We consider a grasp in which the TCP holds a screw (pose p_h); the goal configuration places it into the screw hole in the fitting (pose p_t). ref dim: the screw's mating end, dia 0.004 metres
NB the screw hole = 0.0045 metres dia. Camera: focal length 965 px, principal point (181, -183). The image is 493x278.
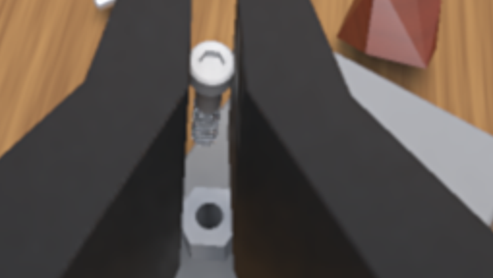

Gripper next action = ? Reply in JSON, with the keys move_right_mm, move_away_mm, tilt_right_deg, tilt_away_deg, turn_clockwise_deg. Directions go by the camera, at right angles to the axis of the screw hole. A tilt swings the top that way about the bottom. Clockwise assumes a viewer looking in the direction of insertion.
{"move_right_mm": -0.2, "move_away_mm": -3.4, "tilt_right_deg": -4, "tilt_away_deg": 7, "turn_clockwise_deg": 0}
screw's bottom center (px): (204, 134)
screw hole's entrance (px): (209, 215)
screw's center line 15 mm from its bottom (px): (208, 89)
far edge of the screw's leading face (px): (203, 122)
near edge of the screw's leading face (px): (205, 147)
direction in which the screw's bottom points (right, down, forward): [-0.02, 0.66, 0.75]
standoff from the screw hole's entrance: 0.019 m
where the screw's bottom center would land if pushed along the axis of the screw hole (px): (208, 195)
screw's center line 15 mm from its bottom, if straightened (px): (200, 78)
